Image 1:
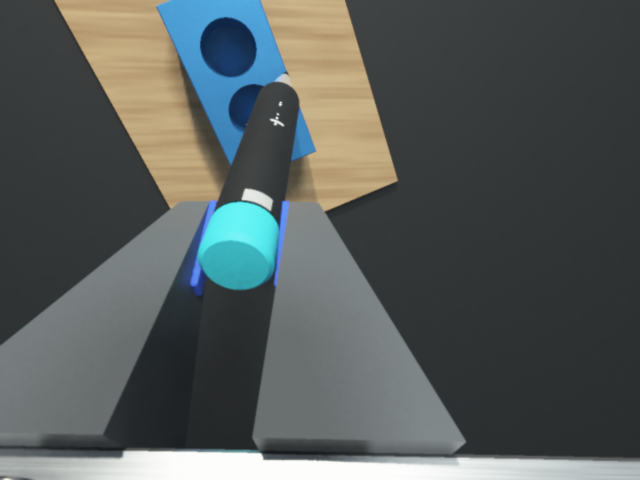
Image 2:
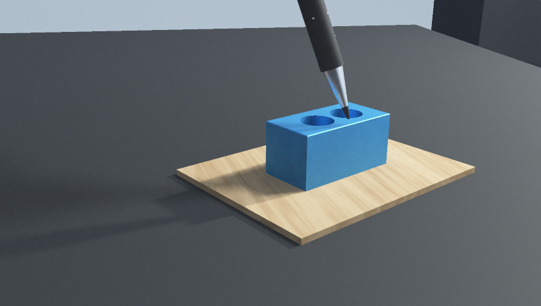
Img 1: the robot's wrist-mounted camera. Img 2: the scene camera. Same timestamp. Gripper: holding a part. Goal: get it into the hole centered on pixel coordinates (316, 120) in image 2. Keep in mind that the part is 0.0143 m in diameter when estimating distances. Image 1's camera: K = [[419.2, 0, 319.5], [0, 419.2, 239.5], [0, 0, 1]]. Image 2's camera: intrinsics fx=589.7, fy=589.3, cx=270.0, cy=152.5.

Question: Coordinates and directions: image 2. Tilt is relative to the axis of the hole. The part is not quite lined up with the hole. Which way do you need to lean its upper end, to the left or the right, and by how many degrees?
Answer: To the right, 20°

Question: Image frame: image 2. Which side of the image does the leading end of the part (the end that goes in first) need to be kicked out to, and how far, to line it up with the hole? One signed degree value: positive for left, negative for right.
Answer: 20°

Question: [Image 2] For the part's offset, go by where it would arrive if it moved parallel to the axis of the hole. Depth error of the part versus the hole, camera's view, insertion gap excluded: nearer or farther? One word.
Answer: nearer

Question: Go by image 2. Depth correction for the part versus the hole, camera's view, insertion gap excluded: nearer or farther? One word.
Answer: farther

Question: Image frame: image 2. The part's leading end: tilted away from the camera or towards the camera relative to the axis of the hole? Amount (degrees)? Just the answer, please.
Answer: towards, 3 deg

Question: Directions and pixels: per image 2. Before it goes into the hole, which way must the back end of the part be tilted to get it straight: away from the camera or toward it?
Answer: The back end must be tilted 3° toward the camera.
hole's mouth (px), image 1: (255, 111)
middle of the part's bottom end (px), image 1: (286, 73)
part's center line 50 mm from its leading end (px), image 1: (272, 125)
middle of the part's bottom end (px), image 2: (348, 118)
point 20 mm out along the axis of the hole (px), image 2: (318, 88)
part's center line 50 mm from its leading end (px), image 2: (322, 38)
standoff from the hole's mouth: 3 mm
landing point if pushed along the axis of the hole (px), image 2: (348, 124)
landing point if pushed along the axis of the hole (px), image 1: (285, 73)

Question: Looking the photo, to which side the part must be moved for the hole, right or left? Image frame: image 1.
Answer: Left

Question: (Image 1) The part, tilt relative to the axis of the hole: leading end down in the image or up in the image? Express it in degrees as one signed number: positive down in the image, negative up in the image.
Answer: -17

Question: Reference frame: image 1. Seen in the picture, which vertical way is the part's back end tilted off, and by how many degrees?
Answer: Down, 17°
